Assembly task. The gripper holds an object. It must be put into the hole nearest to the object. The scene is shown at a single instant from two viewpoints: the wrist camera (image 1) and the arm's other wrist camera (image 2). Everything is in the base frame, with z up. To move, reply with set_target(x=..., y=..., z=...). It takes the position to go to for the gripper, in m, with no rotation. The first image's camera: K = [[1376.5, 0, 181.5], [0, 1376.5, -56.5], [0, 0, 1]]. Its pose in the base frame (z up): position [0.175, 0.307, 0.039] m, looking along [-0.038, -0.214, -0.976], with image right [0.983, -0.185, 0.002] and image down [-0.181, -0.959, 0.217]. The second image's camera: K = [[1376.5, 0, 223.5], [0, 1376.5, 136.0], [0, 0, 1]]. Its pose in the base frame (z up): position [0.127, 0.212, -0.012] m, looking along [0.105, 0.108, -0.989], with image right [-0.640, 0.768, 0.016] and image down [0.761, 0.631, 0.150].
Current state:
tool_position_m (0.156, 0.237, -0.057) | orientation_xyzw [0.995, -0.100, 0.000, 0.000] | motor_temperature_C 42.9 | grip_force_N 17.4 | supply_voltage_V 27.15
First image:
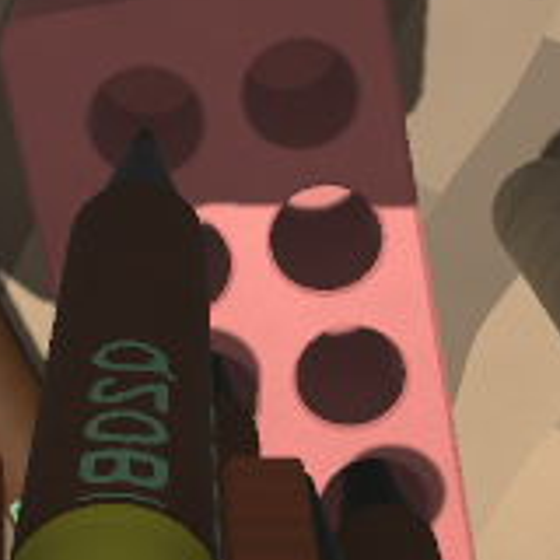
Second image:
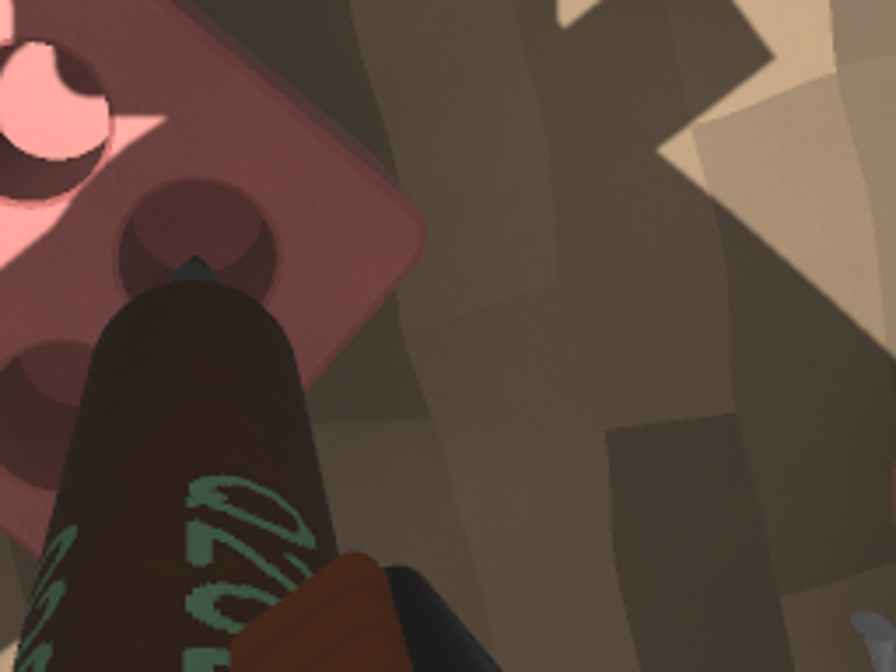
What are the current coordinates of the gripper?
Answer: (0.156, 0.237, -0.057)
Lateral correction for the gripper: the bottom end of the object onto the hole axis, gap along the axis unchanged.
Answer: set_target(x=0.156, y=0.237, z=-0.057)
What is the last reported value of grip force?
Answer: 17.4 N
